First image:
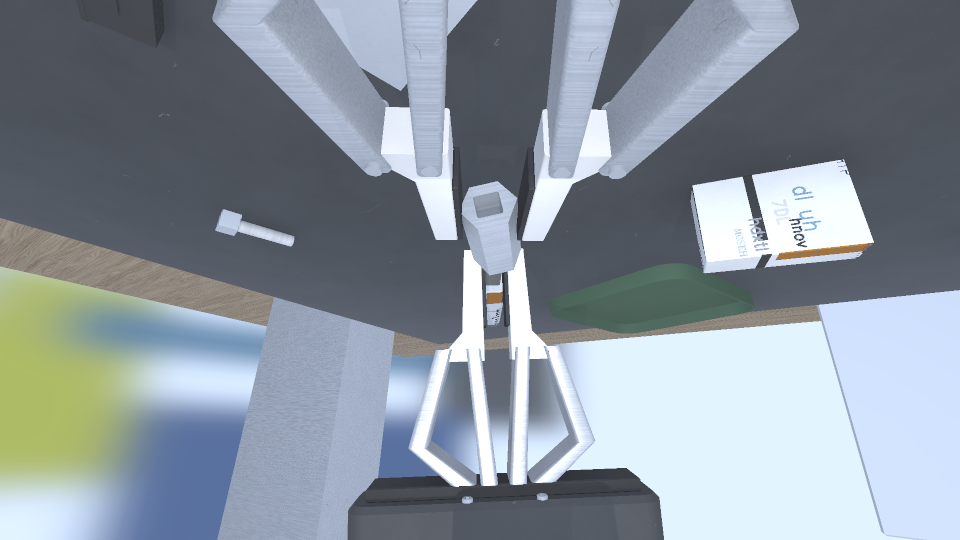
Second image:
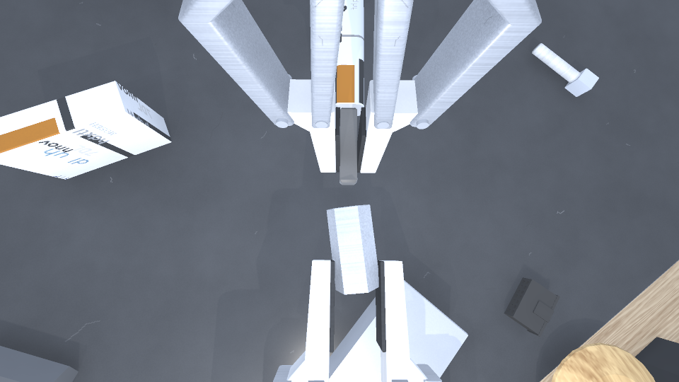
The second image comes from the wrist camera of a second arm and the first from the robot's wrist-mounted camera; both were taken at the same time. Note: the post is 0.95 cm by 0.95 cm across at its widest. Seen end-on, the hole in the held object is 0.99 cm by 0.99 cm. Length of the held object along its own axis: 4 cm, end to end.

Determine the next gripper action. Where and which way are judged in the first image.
Tilt the held object's tail end 7.8° to the right and 2.5° nearer to the camera, pivoting on its leading end. Turn it 8.5° clockwise, as seen from its tail end. Shift the held object 2 mm to the left and 9 mm further from the camera. Then slide it straight on.
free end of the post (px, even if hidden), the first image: [494, 248]
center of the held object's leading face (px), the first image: [497, 254]
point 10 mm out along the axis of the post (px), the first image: [495, 239]
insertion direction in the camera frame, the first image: [-0.01, 0.38, 0.93]
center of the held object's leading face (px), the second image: [347, 207]
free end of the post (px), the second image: [348, 183]
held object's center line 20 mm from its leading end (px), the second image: [352, 246]
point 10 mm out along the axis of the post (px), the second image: [348, 201]
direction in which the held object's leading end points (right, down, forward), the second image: [-0.12, -0.99, 0.09]
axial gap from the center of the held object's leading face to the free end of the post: 14 mm
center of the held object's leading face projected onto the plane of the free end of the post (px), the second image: [348, 180]
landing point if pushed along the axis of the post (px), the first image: [496, 266]
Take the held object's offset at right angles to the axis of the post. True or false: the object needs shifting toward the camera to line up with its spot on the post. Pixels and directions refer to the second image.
False
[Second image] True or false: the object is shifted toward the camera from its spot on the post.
True
